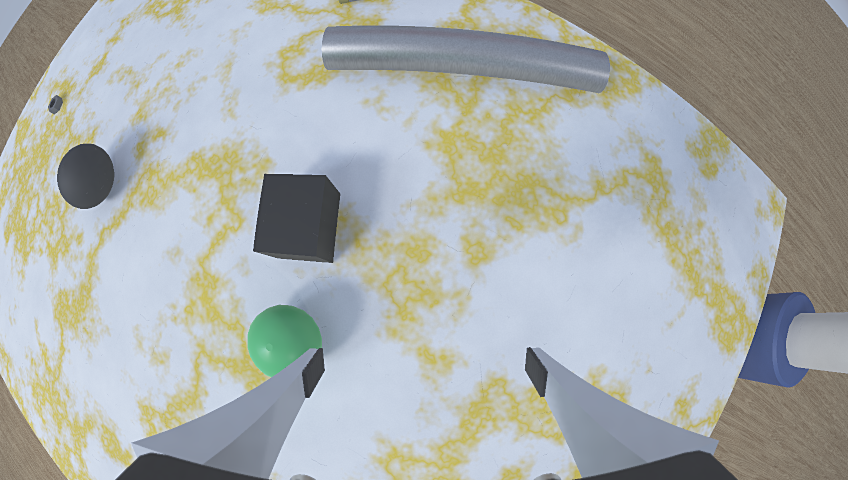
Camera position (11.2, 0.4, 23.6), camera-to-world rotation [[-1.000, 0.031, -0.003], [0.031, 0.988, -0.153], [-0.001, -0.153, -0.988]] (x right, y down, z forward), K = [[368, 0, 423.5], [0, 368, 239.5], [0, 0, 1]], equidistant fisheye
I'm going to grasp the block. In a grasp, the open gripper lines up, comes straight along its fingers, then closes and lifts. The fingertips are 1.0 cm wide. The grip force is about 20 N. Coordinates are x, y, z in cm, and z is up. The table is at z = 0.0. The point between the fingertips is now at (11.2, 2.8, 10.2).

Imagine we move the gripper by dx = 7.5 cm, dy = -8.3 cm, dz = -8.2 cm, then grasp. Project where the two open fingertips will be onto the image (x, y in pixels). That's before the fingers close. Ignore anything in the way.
(249, 205) and (359, 202)

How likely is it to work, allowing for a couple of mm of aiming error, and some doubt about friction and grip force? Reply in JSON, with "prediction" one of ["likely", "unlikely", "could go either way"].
{"prediction": "likely"}
